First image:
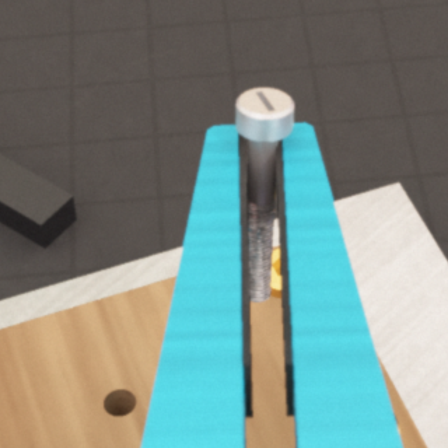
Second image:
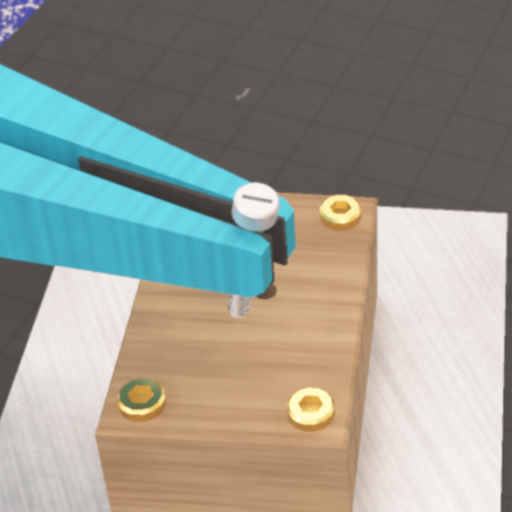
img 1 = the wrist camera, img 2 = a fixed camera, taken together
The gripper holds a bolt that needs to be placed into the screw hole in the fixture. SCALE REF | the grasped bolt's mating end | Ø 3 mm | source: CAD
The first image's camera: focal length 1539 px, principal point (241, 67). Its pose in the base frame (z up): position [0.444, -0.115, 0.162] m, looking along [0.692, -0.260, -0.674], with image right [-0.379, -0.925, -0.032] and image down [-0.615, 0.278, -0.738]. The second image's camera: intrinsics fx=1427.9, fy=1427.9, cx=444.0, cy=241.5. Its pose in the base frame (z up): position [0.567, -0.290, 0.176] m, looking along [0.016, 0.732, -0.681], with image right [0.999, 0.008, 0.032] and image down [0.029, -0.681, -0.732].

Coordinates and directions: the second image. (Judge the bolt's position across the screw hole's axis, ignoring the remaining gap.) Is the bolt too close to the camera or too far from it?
Too close

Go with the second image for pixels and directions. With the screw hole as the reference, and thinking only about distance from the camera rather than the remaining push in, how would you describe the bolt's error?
Closer to the camera than the target

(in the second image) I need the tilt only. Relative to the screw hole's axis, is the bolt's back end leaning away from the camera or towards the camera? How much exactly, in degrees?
Towards, 10°

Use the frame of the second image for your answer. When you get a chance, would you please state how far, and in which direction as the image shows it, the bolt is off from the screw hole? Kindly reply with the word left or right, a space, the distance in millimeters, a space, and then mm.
left 4.0 mm

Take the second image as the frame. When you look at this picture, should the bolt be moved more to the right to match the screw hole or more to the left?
right

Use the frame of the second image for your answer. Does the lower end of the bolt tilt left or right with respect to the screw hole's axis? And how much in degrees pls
Left, 9°

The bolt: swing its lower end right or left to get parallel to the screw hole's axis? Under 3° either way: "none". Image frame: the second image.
Right

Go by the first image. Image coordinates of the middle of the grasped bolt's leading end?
(256, 294)

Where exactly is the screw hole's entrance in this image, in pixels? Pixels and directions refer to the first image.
(119, 402)

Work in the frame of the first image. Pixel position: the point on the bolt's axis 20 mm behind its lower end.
(263, 135)

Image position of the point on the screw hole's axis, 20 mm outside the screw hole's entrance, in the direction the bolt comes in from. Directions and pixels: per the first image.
(102, 285)

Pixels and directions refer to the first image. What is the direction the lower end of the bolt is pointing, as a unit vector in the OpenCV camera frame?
[-0.03, 0.87, 0.50]

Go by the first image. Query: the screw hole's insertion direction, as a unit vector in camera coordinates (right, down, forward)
[0.03, 0.74, 0.67]

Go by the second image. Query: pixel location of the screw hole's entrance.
(265, 290)

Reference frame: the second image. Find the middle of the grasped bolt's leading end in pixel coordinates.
(238, 309)

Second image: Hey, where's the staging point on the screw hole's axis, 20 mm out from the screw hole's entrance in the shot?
(257, 191)

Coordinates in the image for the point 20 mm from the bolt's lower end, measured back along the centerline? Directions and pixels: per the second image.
(253, 218)

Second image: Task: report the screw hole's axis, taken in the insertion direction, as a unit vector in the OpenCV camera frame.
[-0.03, 0.73, 0.68]

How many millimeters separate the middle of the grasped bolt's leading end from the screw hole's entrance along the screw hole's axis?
12.3 mm

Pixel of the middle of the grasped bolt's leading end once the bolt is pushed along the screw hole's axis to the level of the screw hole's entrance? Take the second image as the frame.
(244, 369)

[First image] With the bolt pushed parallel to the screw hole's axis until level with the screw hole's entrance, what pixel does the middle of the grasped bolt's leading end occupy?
(259, 364)
